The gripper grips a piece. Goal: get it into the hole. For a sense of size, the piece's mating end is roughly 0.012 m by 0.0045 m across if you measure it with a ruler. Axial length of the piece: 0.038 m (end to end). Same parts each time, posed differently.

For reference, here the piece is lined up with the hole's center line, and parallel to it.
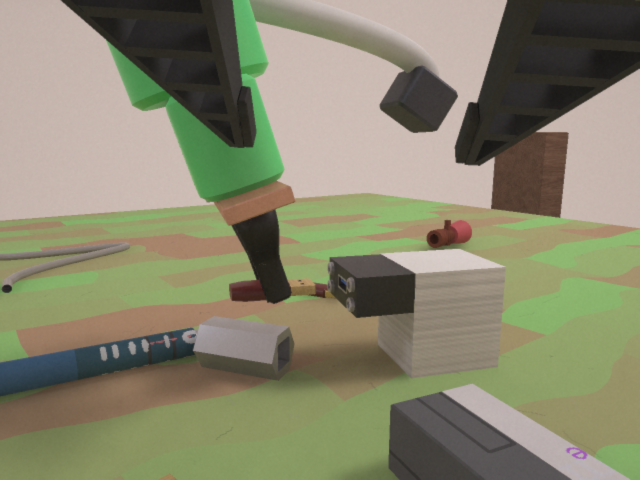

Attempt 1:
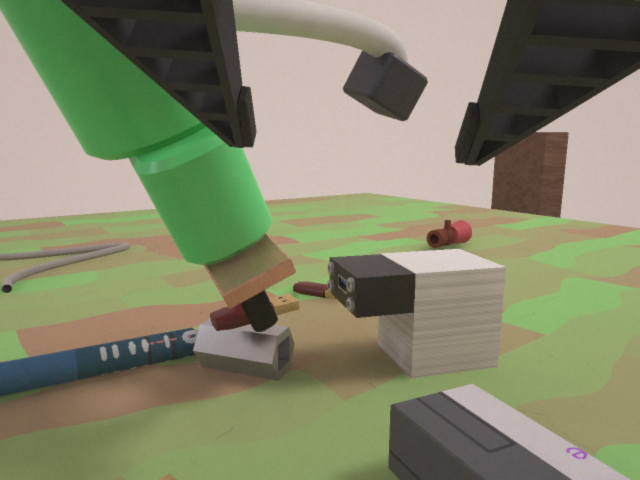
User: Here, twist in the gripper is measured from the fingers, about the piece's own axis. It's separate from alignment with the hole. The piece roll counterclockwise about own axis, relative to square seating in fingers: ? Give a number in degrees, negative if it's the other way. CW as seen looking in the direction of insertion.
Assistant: +12
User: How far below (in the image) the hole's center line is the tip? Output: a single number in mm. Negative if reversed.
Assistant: +6
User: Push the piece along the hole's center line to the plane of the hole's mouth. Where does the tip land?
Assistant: x=343, y=297

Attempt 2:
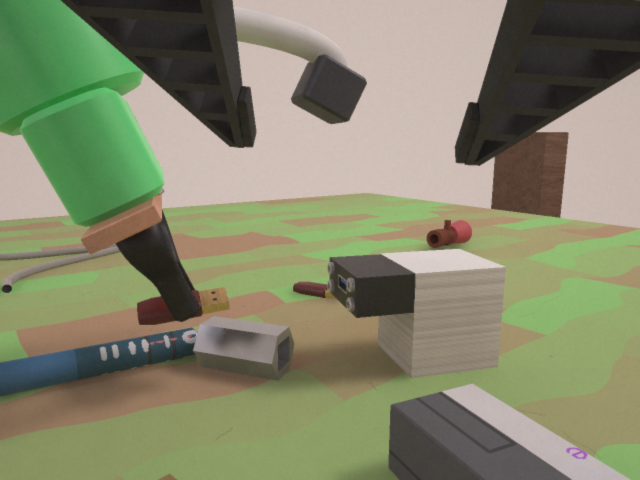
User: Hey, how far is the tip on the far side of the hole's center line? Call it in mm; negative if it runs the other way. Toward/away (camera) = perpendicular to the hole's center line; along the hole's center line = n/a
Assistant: +1
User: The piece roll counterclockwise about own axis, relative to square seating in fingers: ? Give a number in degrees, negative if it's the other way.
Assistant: -17
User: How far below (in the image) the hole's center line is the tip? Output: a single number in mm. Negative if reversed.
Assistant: +2
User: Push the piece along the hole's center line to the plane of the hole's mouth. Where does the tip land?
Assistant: x=342, y=288

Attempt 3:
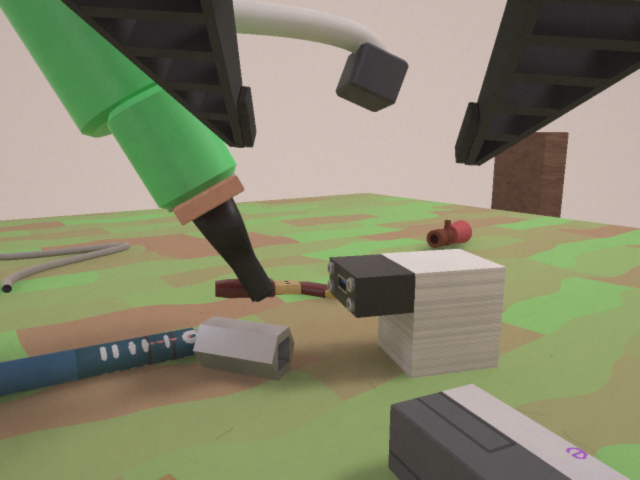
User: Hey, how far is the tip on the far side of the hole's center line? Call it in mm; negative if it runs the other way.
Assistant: 0
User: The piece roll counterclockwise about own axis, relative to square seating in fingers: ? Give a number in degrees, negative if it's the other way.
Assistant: 0
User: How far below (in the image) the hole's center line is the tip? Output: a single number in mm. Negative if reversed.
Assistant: 0
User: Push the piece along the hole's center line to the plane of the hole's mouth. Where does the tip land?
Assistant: x=342, y=283

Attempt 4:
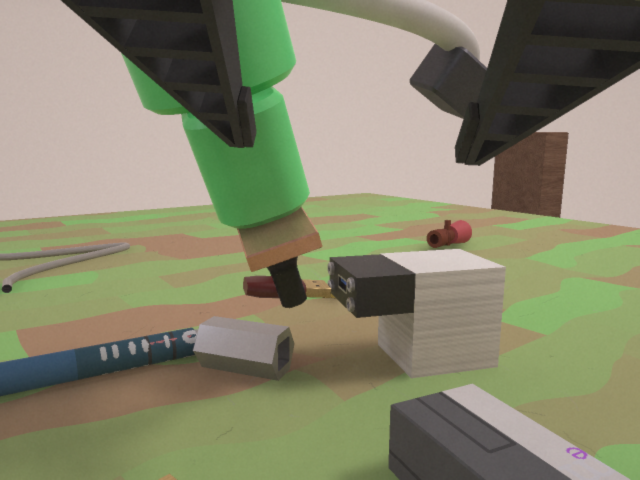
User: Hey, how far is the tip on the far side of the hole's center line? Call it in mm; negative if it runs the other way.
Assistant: -4
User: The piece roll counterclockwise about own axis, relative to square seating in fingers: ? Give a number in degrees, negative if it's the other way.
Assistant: +10
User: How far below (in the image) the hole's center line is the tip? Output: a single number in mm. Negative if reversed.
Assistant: +2
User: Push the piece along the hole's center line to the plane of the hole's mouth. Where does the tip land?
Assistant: x=345, y=287

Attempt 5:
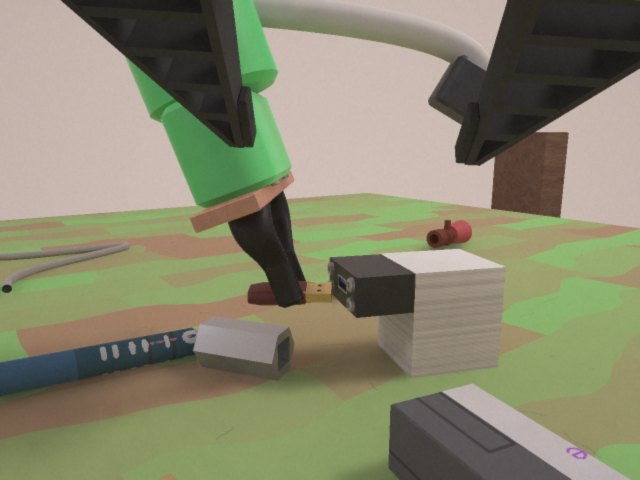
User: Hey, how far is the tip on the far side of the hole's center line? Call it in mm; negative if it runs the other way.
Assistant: -7
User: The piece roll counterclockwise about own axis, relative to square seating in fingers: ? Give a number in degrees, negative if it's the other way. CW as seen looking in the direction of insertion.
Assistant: -10
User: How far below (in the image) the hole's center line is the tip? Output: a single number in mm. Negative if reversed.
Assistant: +3
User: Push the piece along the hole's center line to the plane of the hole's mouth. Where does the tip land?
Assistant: x=347, y=290

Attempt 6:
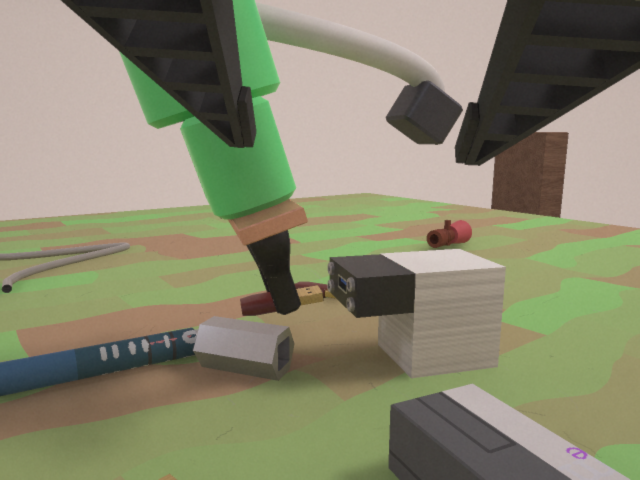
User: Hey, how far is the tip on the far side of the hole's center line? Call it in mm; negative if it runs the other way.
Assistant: +4
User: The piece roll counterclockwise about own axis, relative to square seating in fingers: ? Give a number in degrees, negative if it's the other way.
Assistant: 0
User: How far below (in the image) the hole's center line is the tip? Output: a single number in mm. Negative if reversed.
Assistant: +4
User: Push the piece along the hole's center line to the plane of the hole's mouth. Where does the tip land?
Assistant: x=340, y=291

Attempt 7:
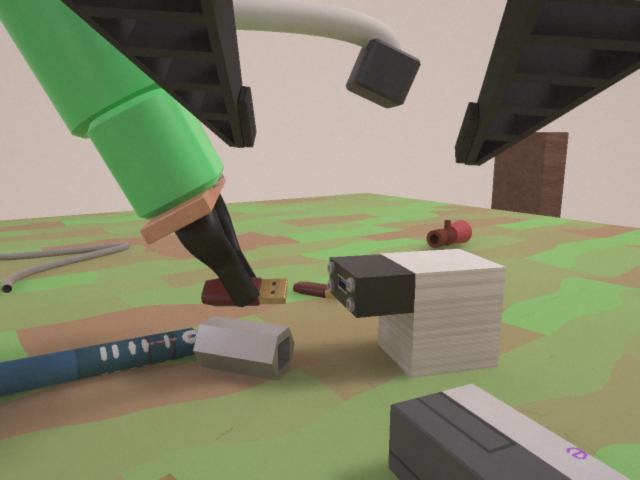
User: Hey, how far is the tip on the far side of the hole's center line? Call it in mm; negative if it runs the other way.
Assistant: -2
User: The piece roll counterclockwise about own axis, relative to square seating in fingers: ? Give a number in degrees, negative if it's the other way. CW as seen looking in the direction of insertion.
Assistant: -31
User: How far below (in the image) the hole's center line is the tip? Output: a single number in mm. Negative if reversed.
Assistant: +1
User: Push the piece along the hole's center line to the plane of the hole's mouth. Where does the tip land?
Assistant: x=344, y=286
